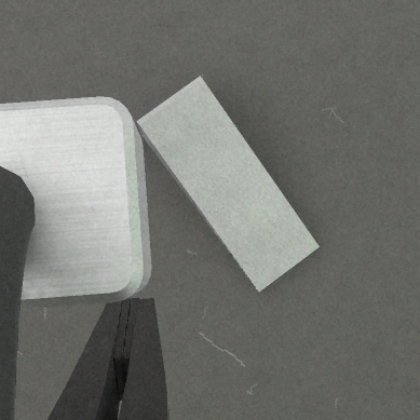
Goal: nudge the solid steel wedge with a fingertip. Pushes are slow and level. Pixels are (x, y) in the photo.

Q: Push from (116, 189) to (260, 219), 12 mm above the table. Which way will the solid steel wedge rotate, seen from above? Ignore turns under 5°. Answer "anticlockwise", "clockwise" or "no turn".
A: anticlockwise
